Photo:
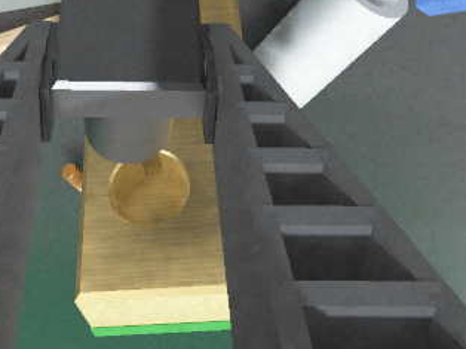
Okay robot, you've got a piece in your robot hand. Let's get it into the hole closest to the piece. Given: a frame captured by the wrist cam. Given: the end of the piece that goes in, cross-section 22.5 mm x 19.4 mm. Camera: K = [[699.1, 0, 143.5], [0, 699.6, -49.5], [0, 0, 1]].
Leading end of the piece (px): [128, 124]
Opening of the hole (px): [148, 186]
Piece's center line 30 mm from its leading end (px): [129, 37]
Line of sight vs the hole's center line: 27 degrees
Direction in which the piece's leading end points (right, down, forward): [-0.02, 0.72, 0.69]
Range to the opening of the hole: 18.6 cm
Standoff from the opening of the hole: 30.5 mm
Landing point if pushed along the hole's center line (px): [148, 186]
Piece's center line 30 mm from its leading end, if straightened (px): [101, 43]
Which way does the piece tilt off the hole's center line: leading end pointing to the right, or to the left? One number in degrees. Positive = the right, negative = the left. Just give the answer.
-10
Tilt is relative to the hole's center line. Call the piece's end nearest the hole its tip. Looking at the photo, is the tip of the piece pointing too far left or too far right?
It's pointing too far left.
